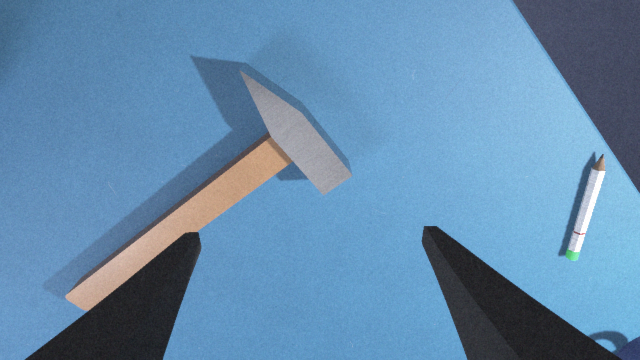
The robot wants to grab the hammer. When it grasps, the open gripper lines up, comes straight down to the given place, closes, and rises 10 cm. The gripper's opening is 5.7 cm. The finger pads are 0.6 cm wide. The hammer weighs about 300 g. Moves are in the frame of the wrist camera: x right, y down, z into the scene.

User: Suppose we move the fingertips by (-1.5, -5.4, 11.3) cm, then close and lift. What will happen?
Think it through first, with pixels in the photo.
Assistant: Open fingertips: (241, 113) and (338, 112)
Their height above the table: 0.9 cm
Way in: clear.
The fingers overlap it by 1.4 cm from their tips.
Width at the pads: 2.8 cm
Once gripped, the pads press on it about 15° from head-on.
Weight: about 300 g
Center of mass: (282, 150), 2.3 cm horizontally from the middle of where it's gripped
The pads can hold that.
Answer: It's held firmly, and lifts cleanly.
